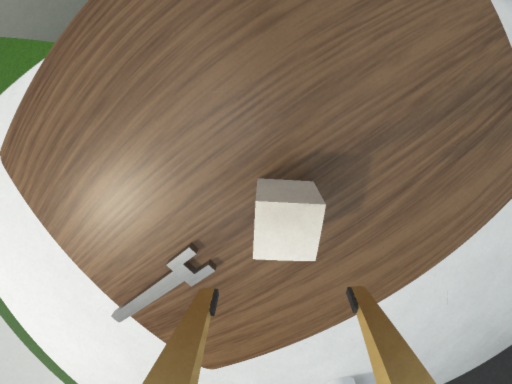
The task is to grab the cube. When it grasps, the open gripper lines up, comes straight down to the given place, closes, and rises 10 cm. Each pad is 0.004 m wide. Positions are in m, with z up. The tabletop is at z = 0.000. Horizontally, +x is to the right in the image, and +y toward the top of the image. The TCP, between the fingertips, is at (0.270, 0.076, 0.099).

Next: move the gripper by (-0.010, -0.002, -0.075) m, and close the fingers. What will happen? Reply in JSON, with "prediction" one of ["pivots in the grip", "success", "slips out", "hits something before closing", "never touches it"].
{"prediction": "hits something before closing"}

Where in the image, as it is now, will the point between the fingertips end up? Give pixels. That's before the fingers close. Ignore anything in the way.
(263, 224)

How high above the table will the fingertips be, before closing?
0.024 m

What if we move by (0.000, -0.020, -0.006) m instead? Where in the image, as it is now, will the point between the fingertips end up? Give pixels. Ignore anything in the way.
(280, 310)

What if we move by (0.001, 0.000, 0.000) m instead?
(286, 292)

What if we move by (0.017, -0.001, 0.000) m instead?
(316, 293)

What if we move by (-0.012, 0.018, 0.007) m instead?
(260, 274)

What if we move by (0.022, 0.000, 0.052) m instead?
(351, 381)

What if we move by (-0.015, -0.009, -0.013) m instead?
(255, 287)

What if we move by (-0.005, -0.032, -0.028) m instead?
(270, 297)

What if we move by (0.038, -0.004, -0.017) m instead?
(346, 274)
